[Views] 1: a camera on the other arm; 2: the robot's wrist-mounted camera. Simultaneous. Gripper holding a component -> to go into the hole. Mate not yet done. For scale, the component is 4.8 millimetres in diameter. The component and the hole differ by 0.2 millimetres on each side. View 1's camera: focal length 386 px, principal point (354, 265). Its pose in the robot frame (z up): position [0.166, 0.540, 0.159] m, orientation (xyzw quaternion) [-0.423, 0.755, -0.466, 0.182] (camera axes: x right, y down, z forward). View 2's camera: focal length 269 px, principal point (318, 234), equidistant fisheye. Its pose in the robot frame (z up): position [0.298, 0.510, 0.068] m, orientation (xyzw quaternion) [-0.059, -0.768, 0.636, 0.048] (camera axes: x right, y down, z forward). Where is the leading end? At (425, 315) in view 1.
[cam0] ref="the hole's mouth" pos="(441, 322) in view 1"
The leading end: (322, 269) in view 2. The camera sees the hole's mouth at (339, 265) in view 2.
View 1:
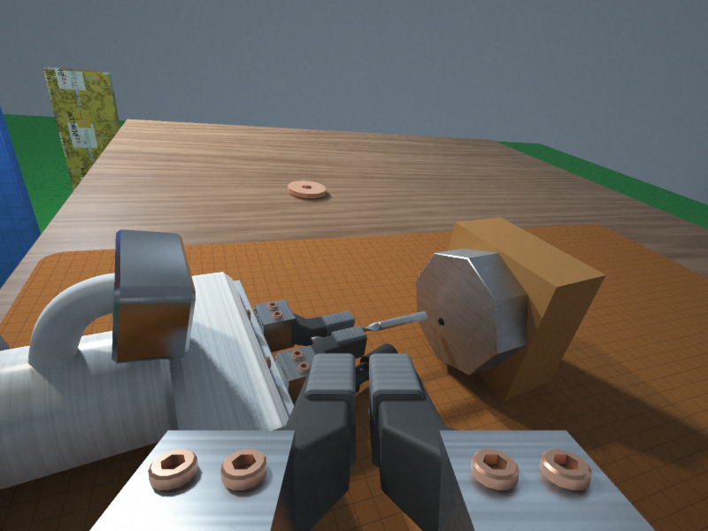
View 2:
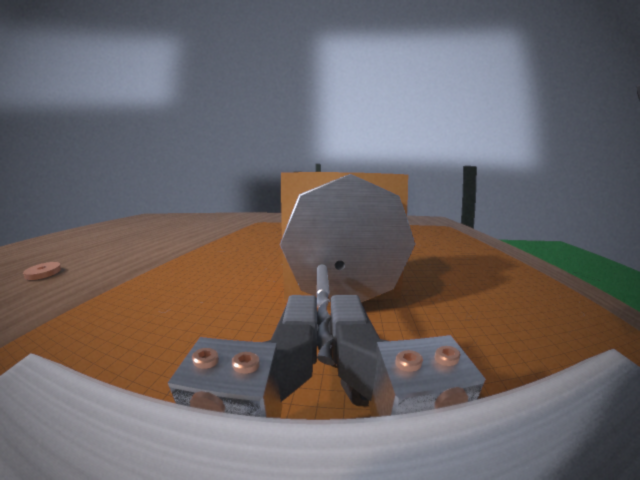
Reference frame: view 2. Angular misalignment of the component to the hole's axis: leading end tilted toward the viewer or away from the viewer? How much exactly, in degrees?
Toward, 0.2 degrees
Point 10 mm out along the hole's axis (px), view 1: (426, 325)
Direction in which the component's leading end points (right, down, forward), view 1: [0.89, -0.14, 0.44]
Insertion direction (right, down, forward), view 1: [0.89, -0.13, 0.44]
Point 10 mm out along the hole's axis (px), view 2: (341, 271)
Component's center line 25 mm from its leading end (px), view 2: (322, 289)
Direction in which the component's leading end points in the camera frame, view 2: [0.00, -0.19, 0.98]
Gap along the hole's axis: 4.6 mm
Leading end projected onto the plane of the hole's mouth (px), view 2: (321, 266)
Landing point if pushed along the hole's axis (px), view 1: (431, 313)

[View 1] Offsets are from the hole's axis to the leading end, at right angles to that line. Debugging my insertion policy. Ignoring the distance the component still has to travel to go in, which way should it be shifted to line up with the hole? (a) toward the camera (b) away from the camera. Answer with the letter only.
a

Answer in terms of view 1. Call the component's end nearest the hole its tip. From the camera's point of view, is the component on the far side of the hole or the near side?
The far side
